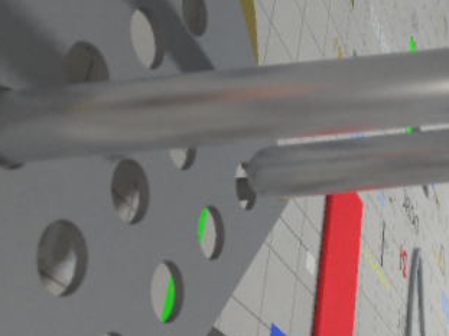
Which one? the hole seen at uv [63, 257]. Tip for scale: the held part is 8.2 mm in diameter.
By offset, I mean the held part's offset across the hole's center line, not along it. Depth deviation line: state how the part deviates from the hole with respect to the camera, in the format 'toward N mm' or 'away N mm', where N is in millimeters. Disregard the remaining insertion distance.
away 25 mm

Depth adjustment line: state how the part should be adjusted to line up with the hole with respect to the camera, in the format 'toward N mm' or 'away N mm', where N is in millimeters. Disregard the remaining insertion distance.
toward 25 mm

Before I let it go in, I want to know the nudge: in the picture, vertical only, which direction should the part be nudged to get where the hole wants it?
Down

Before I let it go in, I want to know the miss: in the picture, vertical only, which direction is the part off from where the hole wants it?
Up
